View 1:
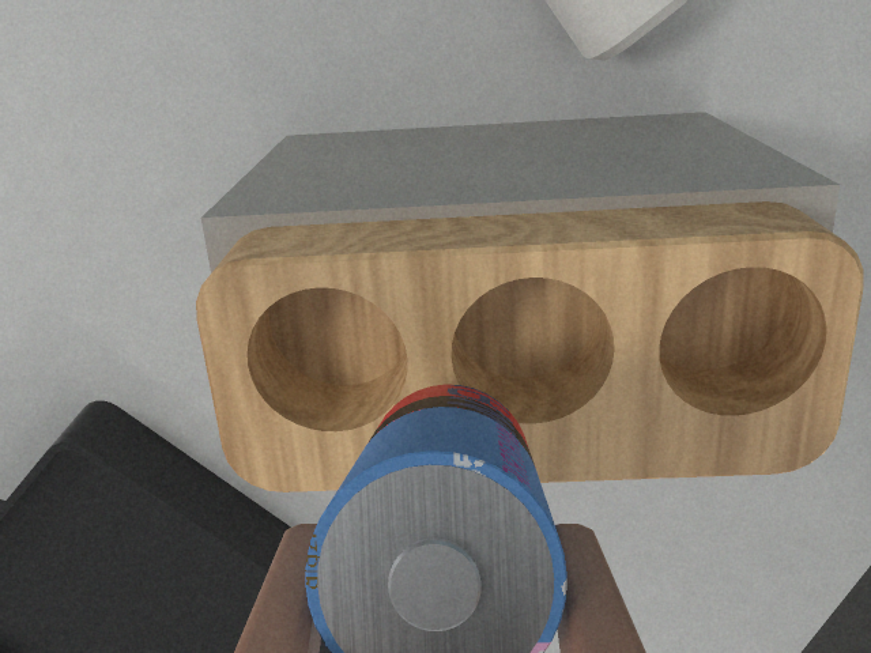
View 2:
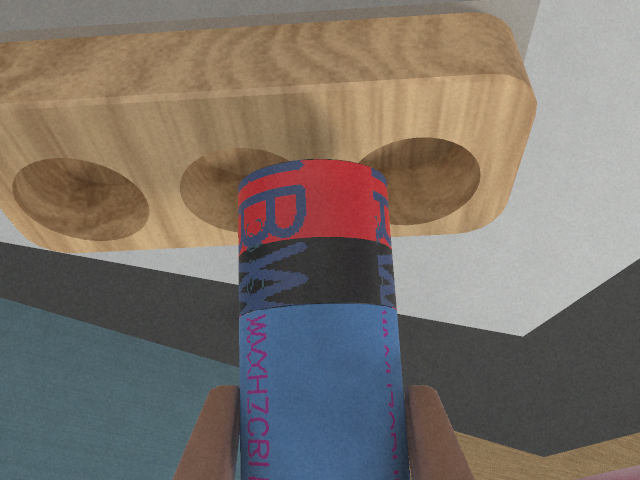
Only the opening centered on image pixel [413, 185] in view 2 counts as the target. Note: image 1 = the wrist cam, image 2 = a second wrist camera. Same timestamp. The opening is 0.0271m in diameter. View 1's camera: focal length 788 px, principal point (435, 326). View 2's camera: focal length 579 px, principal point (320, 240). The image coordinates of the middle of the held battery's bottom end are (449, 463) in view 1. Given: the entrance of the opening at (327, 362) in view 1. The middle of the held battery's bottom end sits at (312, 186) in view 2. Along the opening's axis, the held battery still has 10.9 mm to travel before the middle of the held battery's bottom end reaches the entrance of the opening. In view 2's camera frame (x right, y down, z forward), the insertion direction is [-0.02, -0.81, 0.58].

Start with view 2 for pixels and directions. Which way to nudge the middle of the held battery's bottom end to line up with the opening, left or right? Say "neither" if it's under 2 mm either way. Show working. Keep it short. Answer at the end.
Tip at (312, 186), opening at (413, 185)
Gap along the axis ≈ 10.9 mm
Pushed straight in, it lands at (311, 142)
Its miss has a component of 97.2 px left
Scale that way ≈ 5.12 px/mm
Offset = 97.2 / 5.12 = 19.0 mm
So: right
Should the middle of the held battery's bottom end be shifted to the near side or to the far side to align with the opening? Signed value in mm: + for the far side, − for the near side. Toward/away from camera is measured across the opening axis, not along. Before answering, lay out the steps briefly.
View 2: tip at (312, 186), opening at (413, 185)
View 1: tip at (449, 463), opening at (327, 362)
Let g be the gap along the axis, d the offset away from view 2's camera, and s the offset to the right in view 2
s ≈ -19.0 mm
In view 2 it looks -2.6 mm out along the axis: 0.76 g + 0.64 d + 0.07 s = -2.6
In view 1 it looks 9.7 mm out along the axis: 0.47 g - 0.79 d + 0.39 s = 9.7
Solving: g = 11.0 mm, d = -15.1 mm
So: +15.1
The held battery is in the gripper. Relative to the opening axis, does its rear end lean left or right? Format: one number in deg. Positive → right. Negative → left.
-1
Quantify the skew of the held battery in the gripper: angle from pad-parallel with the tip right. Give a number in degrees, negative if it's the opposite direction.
-3
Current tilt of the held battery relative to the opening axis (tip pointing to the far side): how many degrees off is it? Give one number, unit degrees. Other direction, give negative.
-21
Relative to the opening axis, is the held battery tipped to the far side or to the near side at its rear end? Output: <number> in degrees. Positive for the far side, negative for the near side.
+21
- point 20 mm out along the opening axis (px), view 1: (307, 424)
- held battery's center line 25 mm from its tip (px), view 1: (443, 508)
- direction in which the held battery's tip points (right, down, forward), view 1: [0.05, -0.06, 1.00]
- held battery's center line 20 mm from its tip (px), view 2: (317, 299)
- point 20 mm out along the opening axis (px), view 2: (425, 267)
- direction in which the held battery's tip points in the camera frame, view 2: [-0.05, -0.96, 0.26]
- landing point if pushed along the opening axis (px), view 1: (449, 428)
